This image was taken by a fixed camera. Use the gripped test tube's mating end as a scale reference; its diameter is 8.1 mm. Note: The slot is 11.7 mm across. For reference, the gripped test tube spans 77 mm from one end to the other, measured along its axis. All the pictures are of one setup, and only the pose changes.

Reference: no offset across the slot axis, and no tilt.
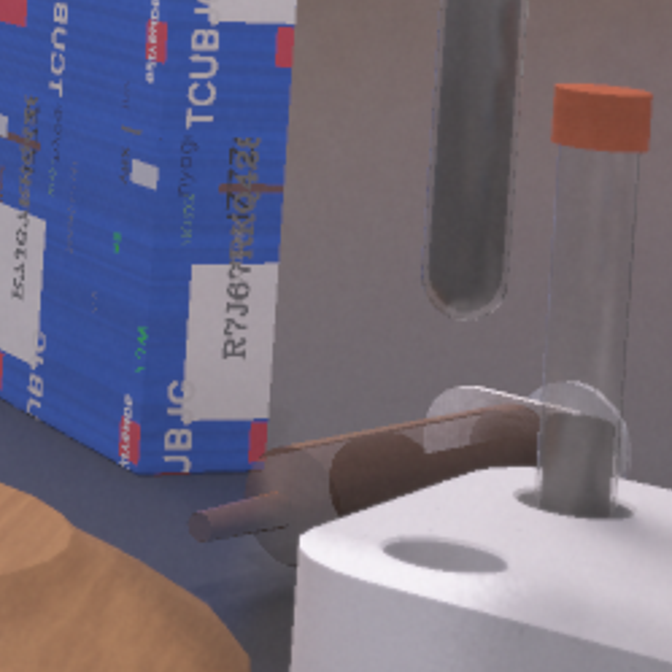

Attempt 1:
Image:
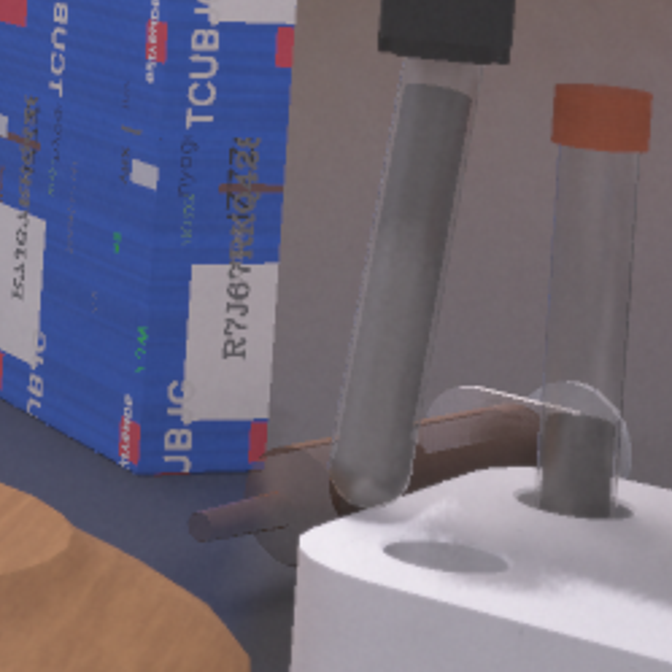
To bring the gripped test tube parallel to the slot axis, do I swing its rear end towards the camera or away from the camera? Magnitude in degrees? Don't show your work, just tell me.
Towards, 18°
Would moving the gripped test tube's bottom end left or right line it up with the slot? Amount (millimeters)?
Right, 8 mm
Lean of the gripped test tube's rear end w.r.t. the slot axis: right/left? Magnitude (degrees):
Right, 6°
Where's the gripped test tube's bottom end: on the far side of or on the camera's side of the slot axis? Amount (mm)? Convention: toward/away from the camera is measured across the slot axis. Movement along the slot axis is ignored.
Far side, 9 mm
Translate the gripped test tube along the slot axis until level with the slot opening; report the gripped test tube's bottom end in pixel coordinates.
[361, 518]

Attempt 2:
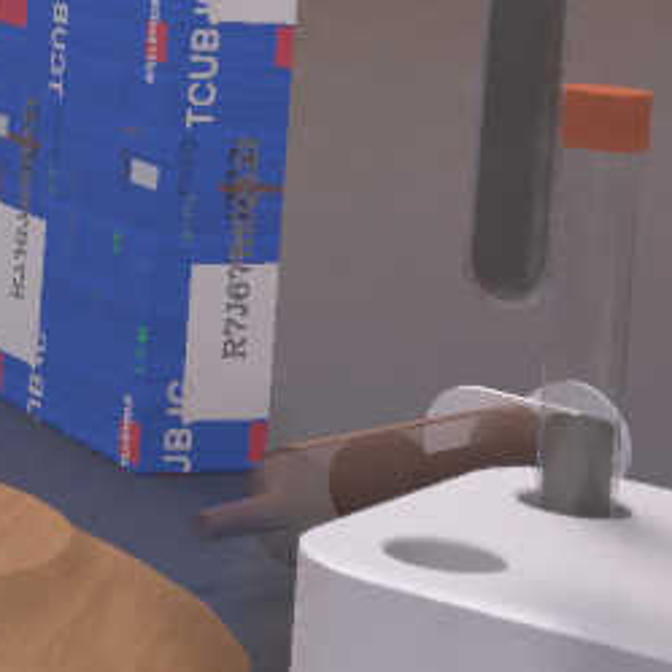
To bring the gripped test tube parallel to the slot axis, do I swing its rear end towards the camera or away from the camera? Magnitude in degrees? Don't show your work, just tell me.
Away, 7°
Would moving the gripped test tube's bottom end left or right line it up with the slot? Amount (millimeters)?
Left, 4 mm
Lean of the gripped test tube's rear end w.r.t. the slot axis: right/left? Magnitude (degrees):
0°
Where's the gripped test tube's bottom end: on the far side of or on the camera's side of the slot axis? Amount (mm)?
Far side, 3 mm
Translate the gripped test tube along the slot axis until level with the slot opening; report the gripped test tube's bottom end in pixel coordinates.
[487, 551]

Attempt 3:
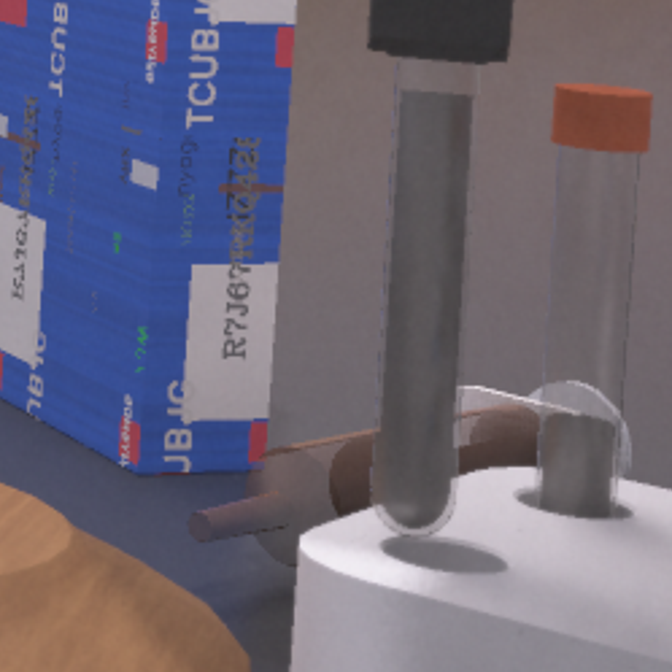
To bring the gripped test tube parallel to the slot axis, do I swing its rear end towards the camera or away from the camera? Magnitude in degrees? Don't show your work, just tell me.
Towards, 6°
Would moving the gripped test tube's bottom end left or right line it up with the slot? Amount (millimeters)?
Right, 3 mm
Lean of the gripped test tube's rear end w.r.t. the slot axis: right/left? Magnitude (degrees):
Left, 1°
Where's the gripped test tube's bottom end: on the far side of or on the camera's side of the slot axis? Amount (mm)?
Far side, 2 mm
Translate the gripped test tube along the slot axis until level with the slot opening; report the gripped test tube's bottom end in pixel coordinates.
[410, 542]

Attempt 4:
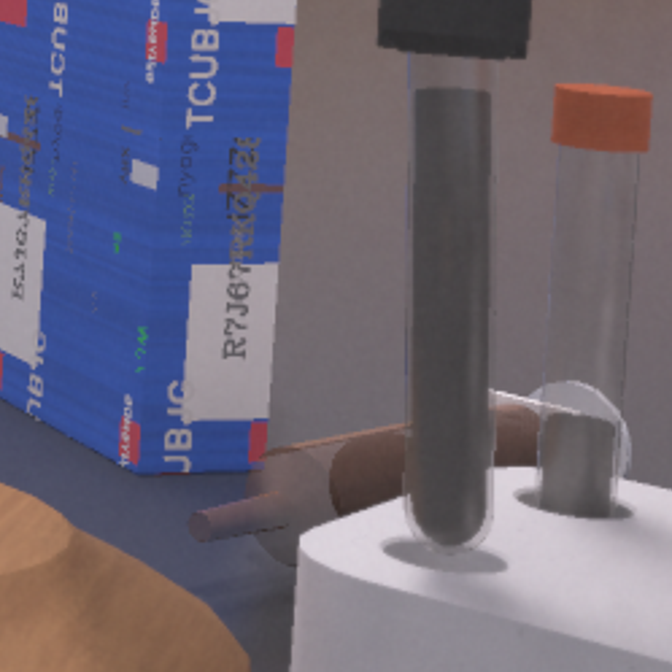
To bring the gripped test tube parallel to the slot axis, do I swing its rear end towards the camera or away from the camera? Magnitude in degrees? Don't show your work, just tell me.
Away, 2°
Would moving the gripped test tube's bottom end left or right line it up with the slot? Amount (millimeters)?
0 mm
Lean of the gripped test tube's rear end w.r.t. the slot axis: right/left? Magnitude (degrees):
Left, 3°
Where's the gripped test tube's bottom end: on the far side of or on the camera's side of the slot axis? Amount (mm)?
Camera's side, 8 mm
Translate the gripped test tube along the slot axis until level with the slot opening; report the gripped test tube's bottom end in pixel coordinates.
[446, 576]

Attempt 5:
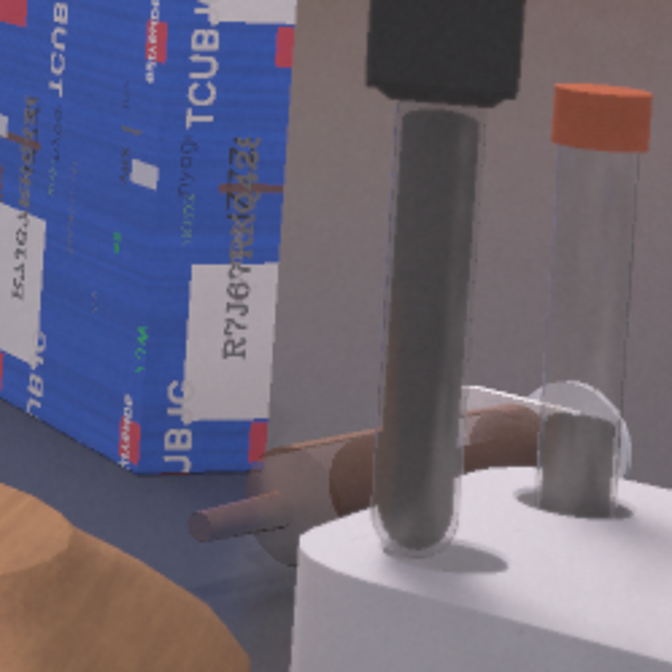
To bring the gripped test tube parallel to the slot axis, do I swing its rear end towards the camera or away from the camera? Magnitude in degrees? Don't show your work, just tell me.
Away, 11°
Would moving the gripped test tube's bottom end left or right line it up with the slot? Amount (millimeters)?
Right, 3 mm
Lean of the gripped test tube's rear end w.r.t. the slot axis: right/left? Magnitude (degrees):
0°
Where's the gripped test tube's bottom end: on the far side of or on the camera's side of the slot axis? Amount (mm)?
Camera's side, 4 mm
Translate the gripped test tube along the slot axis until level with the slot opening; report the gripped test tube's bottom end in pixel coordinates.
[411, 559]

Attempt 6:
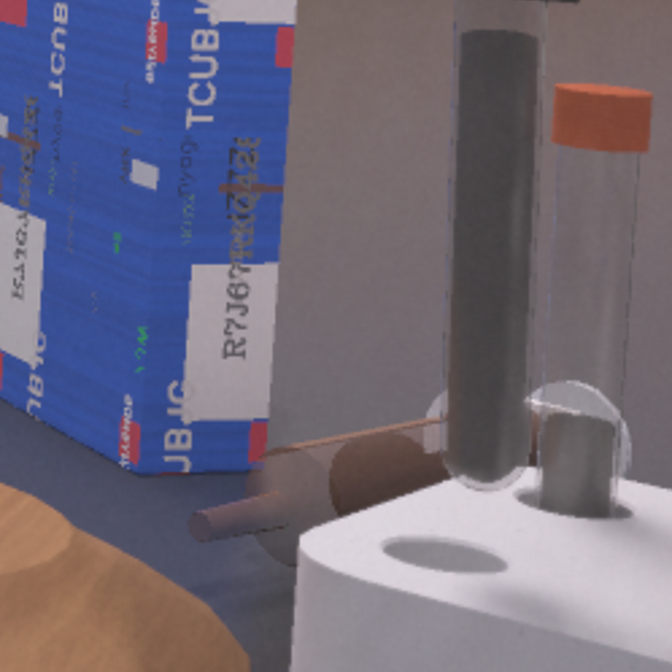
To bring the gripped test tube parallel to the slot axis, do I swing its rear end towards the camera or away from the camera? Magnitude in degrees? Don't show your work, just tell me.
Away, 8°
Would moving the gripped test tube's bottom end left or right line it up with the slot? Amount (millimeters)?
Left, 3 mm
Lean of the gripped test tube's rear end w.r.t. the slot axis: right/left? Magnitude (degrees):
Left, 2°
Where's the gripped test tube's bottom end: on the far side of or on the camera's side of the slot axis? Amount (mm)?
Camera's side, 6 mm
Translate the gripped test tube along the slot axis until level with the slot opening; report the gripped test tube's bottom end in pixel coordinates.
[476, 576]

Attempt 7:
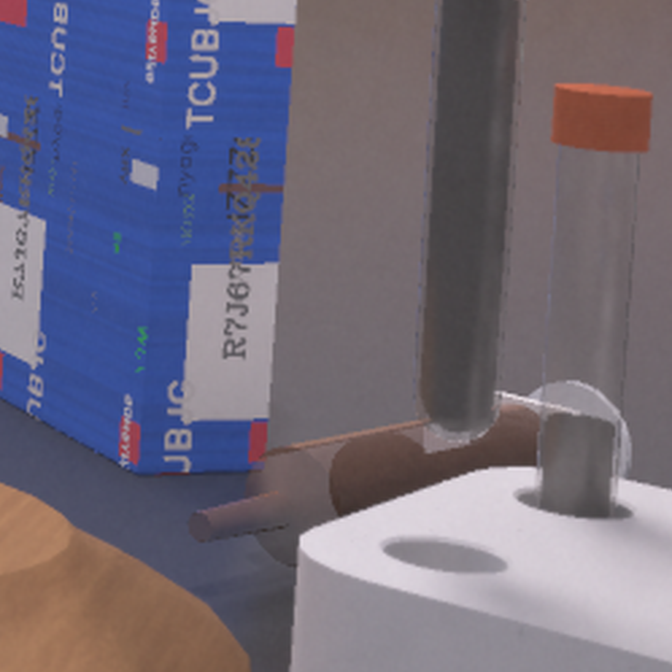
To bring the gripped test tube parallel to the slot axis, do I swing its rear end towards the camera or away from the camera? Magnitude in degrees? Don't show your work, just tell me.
Away, 11°
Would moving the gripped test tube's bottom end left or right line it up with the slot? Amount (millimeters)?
0 mm
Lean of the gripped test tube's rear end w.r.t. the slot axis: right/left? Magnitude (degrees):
0°
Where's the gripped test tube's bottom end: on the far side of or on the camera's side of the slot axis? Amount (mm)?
Camera's side, 2 mm
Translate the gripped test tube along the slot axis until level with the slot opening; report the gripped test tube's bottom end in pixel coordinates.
[445, 559]
